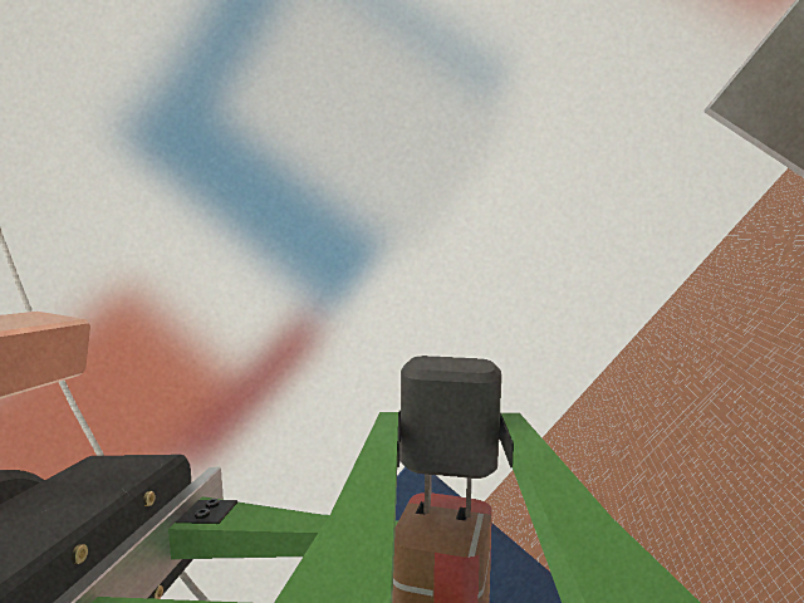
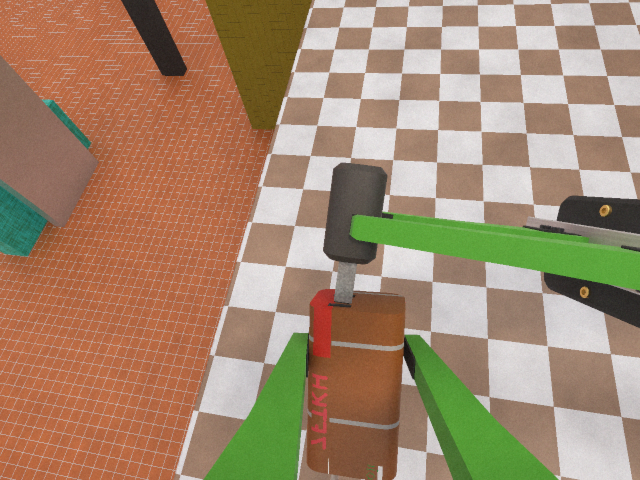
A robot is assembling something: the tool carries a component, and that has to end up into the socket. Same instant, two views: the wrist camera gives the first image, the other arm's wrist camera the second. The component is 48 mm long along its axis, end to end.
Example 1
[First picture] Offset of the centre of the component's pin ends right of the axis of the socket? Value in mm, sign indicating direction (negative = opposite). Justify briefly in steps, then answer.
Tip at (447, 510), socket at (442, 510)
Gap along the axis ≈ 0.4 mm
Pushed straight in, it lands at (447, 511)
Its miss has a component of 5.1 px right
Scale that way ≈ 3.2 px/mm
Offset = 5.1 / 3.2 = 1.6 mm
Answer: 1.6
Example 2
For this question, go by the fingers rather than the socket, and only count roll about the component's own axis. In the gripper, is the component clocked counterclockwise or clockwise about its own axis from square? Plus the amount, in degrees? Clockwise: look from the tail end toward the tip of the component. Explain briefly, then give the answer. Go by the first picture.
Across its tip, its midline runs from (425, 508) to (470, 512)
Square in the fingers, that would run from (425, 510) to (470, 510)
So it's rolled about 9° clockwise
Answer: Clockwise, 9°
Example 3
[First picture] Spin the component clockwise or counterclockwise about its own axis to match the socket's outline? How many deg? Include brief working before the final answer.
Across its tip, its midline runs from (425, 508) to (470, 512)
Matched to the socket, that would run from (425, 506) to (470, 514)
So it's rolled about 6° counterclockwise
Answer: Clockwise, 6°
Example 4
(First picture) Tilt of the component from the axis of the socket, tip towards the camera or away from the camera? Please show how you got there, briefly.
Tip at (447, 510)
30 mm back along its center line: (449, 420)
If it were straight, that would be at (449, 416)
The difference has a component of 3.1 px towards the camera
At about 1.05 px/mm, that's 3.1 / 1.05 = 3.0 mm
Its tail end leans asin(3.0 / 30) = 6° that way, so its tip points away from the camera
Answer: Away
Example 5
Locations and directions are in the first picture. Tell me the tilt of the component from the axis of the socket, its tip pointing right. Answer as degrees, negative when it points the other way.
0
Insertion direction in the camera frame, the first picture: [-0.01, 1.00, 0.09]
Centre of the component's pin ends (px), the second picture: (343, 297)
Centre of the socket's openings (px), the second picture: (342, 300)
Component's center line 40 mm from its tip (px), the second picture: (357, 188)
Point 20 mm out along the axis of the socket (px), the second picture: (344, 245)
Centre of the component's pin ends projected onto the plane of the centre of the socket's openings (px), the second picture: (343, 299)
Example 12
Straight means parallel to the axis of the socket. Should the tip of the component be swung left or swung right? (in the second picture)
It should be swung right.
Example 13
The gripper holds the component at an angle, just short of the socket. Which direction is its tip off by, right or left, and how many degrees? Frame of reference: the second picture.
Left, 6 degrees
